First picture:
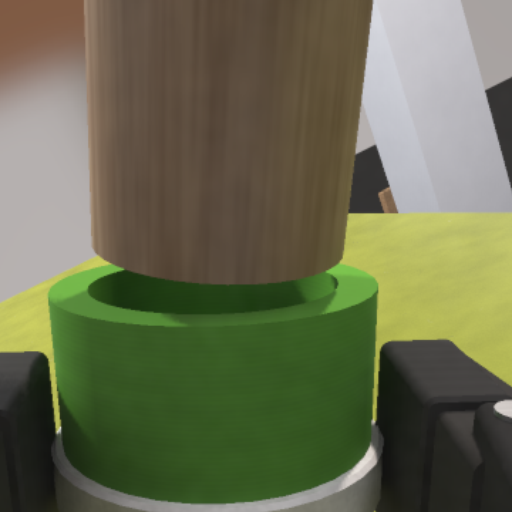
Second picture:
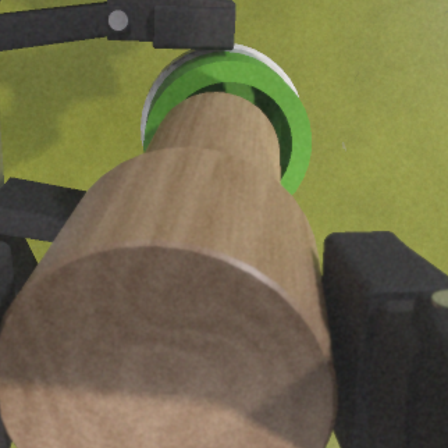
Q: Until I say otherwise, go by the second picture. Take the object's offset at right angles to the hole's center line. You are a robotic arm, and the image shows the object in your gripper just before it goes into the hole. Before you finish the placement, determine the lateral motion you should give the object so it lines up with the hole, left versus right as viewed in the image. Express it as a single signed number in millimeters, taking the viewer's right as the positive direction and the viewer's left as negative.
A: +3.2 mm
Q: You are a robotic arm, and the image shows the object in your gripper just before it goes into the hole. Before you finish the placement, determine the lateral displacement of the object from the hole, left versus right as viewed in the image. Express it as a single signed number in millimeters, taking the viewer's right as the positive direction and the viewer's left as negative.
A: -3.2 mm
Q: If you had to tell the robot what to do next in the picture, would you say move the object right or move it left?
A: I'd say move it right.
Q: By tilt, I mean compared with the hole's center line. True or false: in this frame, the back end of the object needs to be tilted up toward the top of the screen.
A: True
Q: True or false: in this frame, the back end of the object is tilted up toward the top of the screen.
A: False
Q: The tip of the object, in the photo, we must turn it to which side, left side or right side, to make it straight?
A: left
